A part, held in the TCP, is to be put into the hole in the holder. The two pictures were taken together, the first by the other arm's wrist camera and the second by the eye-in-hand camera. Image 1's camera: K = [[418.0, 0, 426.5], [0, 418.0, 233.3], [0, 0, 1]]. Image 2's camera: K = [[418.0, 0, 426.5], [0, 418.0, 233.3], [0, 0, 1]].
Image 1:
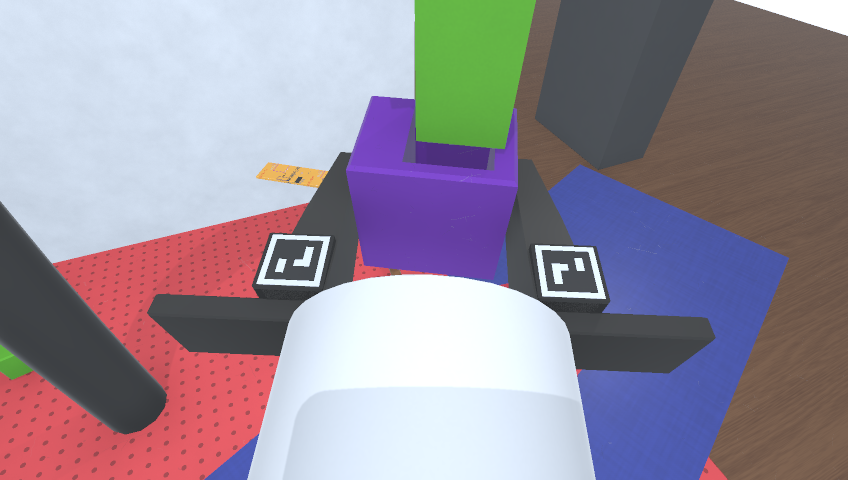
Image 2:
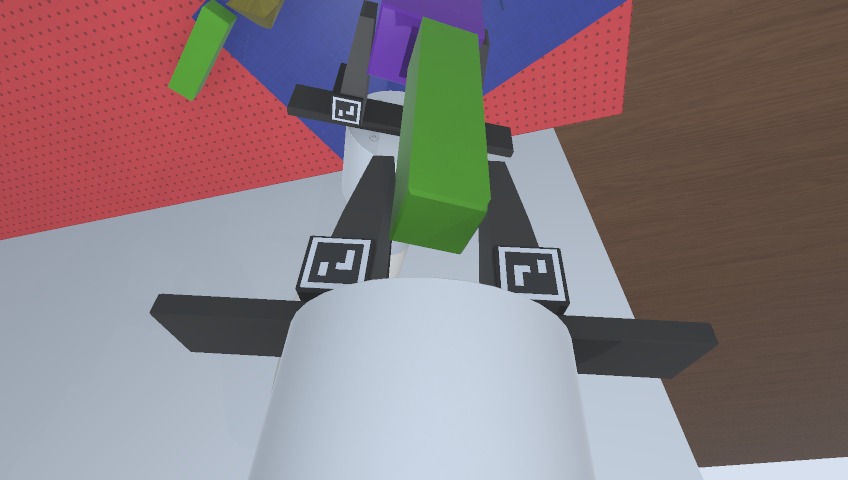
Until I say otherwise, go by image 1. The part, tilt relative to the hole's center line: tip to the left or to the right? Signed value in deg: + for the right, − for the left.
0.0

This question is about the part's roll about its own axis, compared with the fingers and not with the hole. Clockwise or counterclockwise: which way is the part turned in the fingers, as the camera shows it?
clockwise

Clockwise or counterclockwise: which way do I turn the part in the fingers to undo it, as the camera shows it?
counterclockwise

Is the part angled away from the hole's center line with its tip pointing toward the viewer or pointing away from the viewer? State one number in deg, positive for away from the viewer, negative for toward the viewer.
0.0

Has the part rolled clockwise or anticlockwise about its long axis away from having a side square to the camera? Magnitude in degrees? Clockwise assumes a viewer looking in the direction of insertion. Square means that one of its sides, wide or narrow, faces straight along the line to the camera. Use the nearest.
clockwise, 0.5°

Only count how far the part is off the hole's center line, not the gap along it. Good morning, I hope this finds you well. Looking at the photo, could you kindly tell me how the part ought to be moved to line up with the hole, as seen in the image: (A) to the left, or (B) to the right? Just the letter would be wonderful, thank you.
A

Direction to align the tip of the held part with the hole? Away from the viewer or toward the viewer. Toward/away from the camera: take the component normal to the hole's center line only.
toward

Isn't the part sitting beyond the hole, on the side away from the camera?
Yes
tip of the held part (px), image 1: (462, 120)
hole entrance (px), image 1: (451, 136)
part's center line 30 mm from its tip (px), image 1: (472, 21)
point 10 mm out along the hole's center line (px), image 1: (454, 108)
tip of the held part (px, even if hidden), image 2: (441, 50)
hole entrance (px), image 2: (431, 60)
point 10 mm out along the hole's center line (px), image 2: (431, 72)
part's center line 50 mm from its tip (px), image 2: (439, 117)
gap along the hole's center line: 1.1 mm
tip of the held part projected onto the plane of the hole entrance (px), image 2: (441, 49)
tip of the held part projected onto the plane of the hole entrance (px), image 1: (462, 123)

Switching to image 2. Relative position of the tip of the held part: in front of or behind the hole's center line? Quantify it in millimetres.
in front, 5.6 mm
